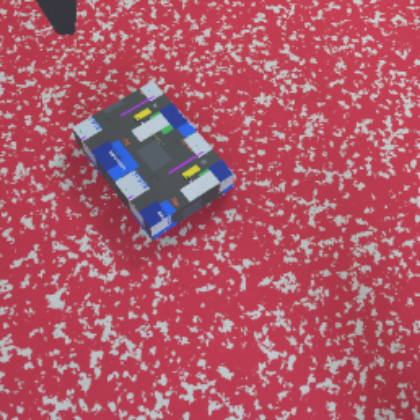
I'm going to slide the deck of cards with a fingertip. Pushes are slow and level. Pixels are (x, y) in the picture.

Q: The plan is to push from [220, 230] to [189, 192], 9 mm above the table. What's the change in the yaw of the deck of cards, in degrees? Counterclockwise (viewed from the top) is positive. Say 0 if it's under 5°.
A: 0
